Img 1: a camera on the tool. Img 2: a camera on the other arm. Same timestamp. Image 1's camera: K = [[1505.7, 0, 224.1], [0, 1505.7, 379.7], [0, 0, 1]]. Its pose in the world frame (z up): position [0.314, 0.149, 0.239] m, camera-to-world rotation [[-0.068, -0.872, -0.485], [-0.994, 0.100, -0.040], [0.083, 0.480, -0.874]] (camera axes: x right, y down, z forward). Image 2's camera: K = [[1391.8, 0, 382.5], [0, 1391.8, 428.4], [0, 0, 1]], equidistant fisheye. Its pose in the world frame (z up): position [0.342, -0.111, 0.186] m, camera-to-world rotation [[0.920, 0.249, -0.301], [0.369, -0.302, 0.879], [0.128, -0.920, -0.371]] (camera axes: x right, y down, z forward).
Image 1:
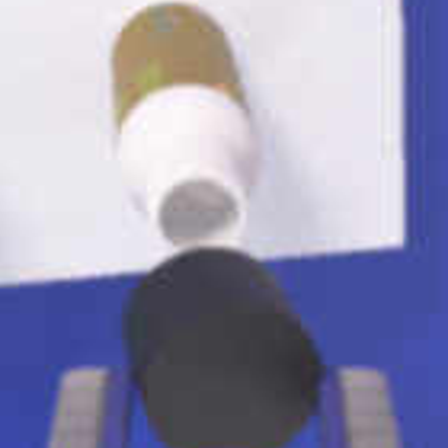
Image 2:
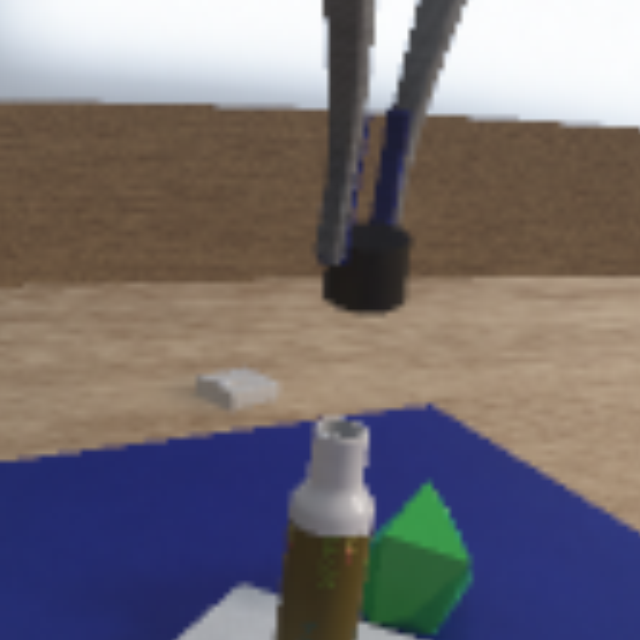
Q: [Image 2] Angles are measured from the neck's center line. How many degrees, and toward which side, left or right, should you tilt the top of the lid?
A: 3 degrees, right
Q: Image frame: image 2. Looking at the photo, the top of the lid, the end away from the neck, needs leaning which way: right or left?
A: right
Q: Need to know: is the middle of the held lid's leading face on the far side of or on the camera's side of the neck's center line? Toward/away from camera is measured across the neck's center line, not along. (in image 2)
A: far side
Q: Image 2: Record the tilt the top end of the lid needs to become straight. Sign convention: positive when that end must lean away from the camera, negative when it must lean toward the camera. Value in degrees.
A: 7°
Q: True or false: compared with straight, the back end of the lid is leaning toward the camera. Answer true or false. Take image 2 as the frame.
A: true
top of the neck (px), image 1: (199, 217)
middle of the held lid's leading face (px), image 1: (205, 323)
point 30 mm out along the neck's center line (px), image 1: (219, 334)
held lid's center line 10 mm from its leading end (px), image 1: (226, 370)
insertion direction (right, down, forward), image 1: [-0.08, -0.48, 0.87]
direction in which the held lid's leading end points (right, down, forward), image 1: [-0.21, -0.47, 0.86]
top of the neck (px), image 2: (342, 428)
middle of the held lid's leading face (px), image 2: (364, 297)
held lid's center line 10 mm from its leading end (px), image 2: (367, 251)
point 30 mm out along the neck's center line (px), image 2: (359, 292)
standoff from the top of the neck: 28.7 mm
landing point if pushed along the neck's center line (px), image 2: (347, 427)
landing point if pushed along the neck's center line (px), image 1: (187, 212)
